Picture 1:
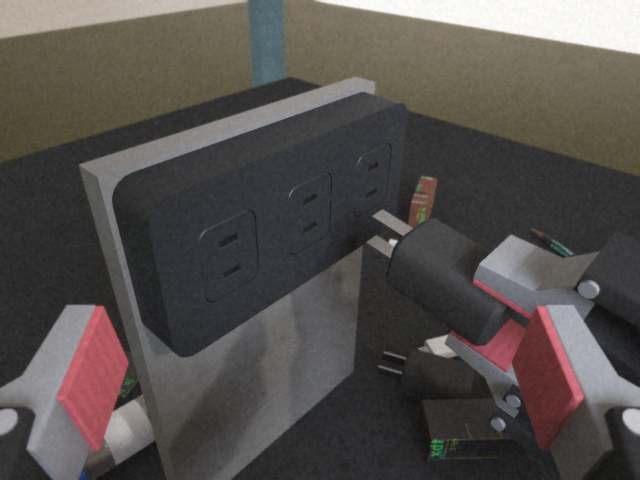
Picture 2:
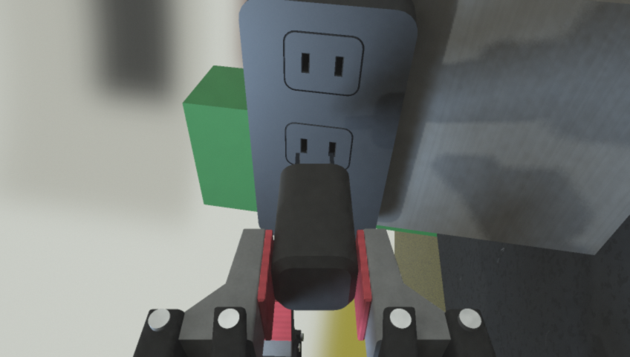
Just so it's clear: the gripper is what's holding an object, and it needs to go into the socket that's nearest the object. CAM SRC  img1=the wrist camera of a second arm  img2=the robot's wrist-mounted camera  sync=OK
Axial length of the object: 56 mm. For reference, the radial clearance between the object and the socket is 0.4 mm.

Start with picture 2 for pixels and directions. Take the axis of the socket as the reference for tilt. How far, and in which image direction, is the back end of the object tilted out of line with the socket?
9° to the right

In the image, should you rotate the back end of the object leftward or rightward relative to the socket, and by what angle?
Leftward, 9°

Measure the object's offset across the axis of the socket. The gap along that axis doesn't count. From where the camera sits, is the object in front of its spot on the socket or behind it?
in front

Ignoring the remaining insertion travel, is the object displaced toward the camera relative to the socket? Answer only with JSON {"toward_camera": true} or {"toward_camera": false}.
{"toward_camera": true}

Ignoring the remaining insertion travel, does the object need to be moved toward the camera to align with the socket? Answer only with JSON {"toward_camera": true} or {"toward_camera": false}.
{"toward_camera": false}
